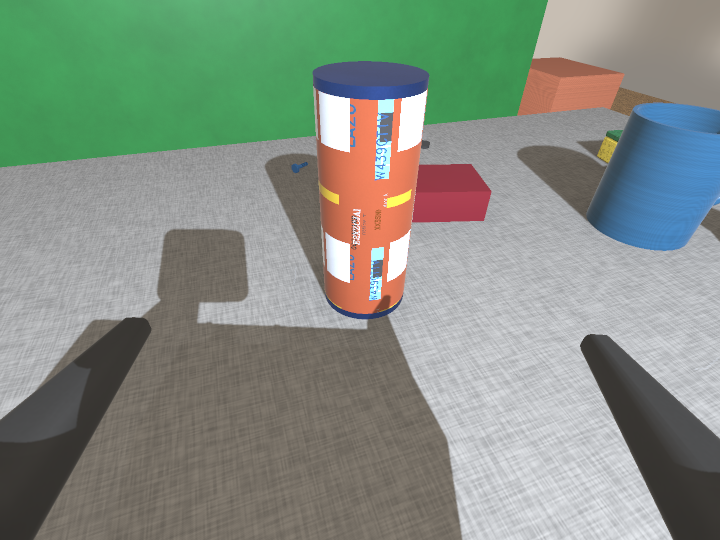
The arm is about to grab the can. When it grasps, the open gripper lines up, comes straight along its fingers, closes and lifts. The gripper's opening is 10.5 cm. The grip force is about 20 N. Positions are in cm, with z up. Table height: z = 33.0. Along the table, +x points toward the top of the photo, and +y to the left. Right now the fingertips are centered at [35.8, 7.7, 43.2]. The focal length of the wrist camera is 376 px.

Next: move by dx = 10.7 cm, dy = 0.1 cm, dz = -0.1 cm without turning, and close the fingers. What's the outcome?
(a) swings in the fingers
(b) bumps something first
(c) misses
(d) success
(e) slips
e

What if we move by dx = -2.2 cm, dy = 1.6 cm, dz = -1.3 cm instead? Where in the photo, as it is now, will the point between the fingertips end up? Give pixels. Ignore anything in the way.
[288, 445]

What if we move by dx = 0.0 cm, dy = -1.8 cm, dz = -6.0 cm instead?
[413, 451]

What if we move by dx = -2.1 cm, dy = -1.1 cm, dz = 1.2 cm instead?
[429, 374]

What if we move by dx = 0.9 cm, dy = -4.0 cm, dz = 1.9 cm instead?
[537, 248]
